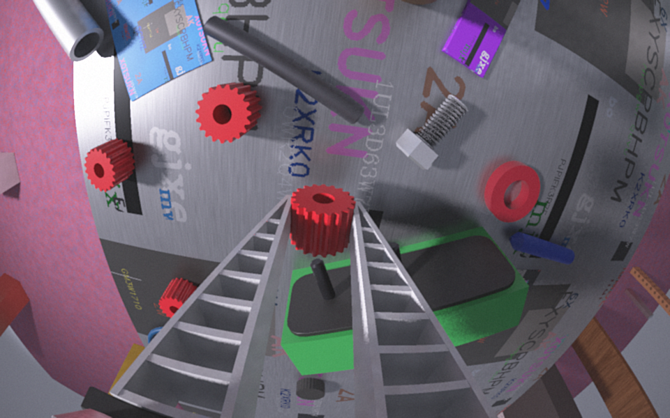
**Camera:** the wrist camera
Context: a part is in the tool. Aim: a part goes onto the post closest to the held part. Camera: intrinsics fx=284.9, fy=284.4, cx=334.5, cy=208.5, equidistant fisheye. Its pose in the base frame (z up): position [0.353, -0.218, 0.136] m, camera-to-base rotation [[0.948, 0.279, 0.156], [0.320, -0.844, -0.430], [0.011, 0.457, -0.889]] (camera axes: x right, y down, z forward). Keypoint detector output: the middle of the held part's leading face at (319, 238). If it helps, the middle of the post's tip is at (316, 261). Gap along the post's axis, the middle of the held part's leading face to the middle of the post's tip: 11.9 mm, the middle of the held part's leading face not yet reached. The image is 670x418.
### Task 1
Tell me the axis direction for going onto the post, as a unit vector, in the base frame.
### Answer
[0.55, -0.84, 0.00]

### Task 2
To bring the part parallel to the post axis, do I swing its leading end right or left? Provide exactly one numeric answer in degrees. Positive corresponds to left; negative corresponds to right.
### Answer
-18.9

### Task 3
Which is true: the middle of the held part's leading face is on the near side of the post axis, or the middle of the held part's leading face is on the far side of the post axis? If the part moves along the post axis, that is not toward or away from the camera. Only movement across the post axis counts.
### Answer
Near side

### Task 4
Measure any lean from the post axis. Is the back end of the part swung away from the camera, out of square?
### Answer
No

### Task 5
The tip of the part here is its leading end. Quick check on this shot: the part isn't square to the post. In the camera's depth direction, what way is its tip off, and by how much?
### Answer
Away from the camera, 8.1°

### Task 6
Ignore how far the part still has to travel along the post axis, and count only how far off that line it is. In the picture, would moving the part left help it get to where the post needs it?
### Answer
Yes

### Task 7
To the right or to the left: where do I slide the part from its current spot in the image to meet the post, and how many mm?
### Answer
To the left, 5.0 mm
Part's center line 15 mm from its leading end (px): (322, 208)
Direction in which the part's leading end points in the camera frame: [-0.10, 0.86, 0.50]
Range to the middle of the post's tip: 13.2 cm
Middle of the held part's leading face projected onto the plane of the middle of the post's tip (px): (326, 259)
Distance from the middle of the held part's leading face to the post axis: 0.0052 m
